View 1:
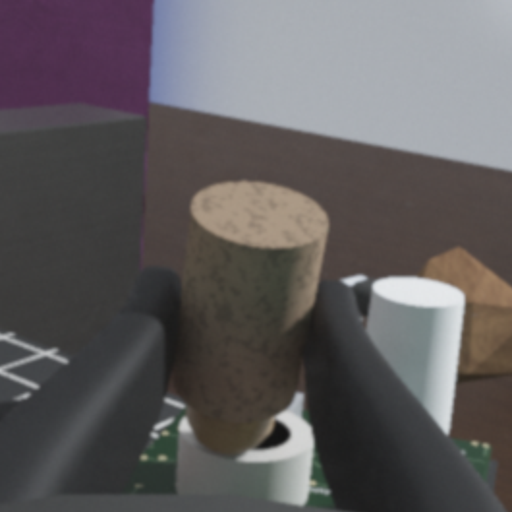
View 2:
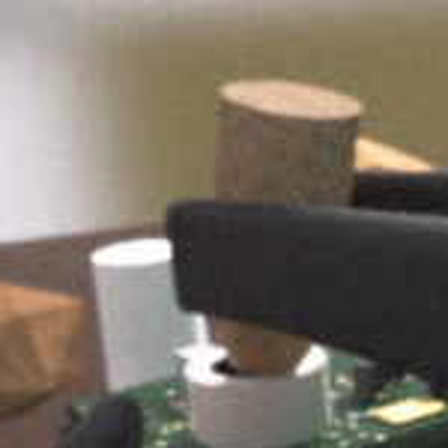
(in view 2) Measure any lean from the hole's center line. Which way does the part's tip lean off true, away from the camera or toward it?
Away
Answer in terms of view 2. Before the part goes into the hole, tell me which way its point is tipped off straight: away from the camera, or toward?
Away
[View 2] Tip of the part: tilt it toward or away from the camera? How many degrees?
Toward, 8°
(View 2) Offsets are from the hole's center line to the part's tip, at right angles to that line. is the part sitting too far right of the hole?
yes
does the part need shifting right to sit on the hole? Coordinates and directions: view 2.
no
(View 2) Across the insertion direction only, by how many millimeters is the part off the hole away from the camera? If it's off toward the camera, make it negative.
-7.0 mm
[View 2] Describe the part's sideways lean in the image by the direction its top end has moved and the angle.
Right, 12°
